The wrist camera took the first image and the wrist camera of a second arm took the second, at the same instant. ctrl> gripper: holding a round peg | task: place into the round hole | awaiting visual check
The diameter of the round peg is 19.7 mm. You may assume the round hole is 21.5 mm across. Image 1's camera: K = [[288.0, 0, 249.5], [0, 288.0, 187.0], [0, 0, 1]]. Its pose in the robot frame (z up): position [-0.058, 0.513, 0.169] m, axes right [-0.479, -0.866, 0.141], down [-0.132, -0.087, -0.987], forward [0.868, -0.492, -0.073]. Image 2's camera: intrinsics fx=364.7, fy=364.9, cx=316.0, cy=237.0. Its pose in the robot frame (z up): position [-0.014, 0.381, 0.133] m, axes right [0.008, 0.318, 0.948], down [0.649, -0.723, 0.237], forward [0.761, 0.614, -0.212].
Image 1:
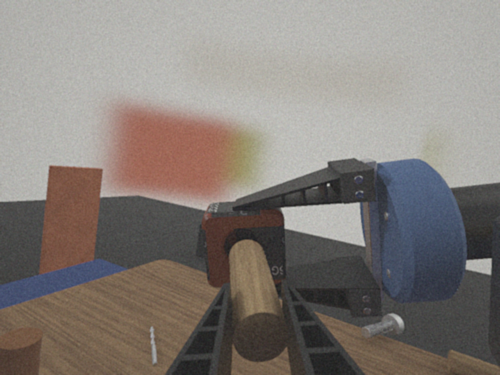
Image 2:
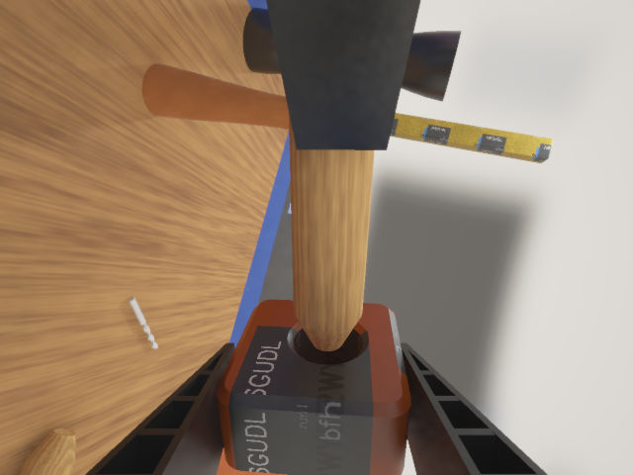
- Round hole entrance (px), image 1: (241, 247)
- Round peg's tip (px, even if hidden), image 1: (245, 247)
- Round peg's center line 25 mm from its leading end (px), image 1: (248, 267)
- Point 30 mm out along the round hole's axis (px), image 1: (240, 273)
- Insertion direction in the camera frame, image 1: [-0.01, -0.23, 0.97]
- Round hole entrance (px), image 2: (328, 336)
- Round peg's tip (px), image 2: (327, 340)
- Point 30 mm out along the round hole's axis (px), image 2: (328, 246)
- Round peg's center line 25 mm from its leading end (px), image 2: (329, 268)
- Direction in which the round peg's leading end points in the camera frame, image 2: [-0.01, 0.90, 0.44]
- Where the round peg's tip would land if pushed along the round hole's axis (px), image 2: (327, 341)
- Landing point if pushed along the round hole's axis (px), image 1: (245, 247)
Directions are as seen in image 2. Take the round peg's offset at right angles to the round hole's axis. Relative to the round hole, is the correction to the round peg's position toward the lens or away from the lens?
Away from the lens
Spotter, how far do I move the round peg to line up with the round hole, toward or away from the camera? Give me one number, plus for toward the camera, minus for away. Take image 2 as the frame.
-2.3 mm
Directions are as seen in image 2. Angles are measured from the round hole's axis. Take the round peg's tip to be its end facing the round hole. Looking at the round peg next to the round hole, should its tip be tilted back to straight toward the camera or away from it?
Its tip should be tilted back toward the camera.
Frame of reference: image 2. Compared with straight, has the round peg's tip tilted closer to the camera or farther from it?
Farther from the camera.
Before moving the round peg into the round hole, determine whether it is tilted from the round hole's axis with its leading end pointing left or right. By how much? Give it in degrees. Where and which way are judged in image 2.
1 degree left
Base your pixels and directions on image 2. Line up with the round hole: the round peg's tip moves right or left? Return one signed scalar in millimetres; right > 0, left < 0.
0.2
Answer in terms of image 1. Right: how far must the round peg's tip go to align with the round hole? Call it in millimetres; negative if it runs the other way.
-2.3
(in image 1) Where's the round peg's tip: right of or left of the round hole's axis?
Right
